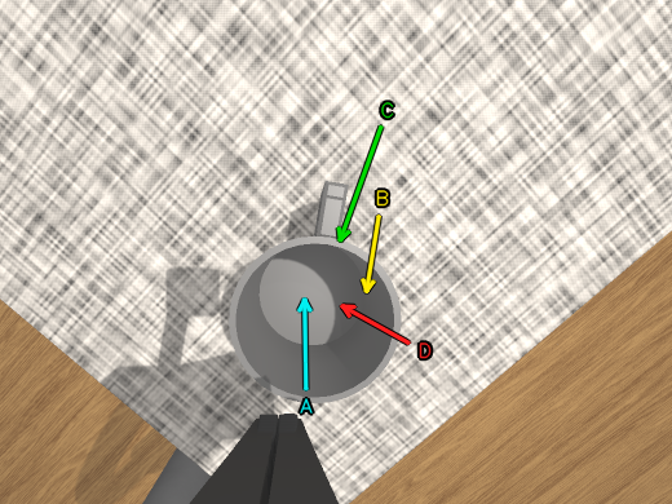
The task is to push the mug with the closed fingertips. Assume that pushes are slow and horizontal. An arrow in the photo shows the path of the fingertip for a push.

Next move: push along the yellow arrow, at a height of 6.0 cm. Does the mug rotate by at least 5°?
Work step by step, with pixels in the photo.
The push goes from (378, 216) to (366, 291).
In the photo, it goes mostly down.
The center of mass is at (314, 295). Projected to the push's height, it's at (315, 301).
The push's line passes right of the center of mass.
Pushing down, right of the center of mass, turns it clockwise.
Answer: Yes
